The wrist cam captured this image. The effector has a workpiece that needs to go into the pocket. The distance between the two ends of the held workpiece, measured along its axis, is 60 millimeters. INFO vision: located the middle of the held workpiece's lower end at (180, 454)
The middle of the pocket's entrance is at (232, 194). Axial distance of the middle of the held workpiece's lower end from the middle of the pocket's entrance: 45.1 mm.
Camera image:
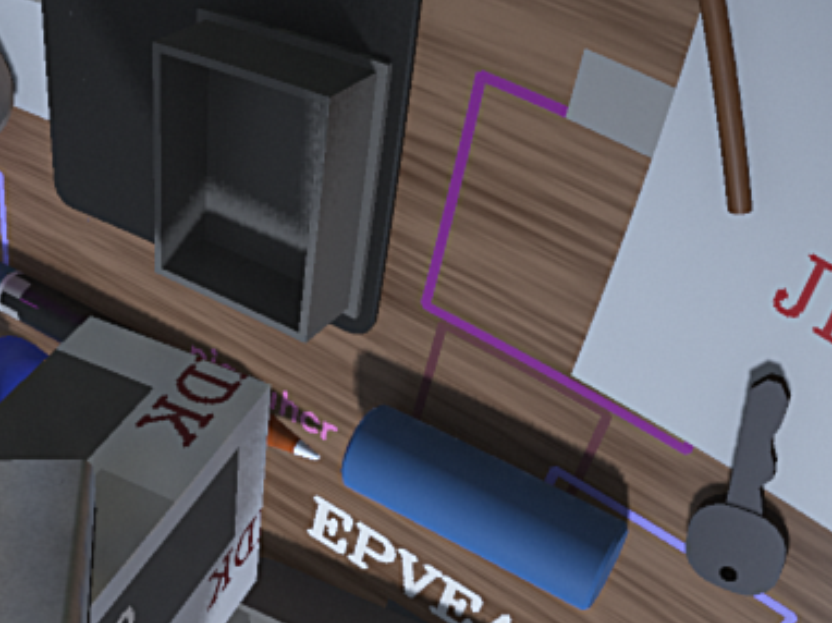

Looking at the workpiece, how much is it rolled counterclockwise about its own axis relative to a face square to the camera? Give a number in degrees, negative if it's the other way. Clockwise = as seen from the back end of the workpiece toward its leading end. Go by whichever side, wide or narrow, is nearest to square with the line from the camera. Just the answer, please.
+27
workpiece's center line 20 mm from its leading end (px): (113, 532)
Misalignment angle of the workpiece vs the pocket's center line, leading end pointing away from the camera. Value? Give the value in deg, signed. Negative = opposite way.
+4
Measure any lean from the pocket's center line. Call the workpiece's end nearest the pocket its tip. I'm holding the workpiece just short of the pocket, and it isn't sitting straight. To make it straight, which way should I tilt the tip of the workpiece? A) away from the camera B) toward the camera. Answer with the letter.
B
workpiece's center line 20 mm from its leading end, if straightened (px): (100, 522)
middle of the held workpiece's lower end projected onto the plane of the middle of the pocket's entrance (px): (326, 329)
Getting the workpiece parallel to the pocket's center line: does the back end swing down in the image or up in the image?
up
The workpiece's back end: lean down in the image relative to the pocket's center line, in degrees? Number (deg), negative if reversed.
+7
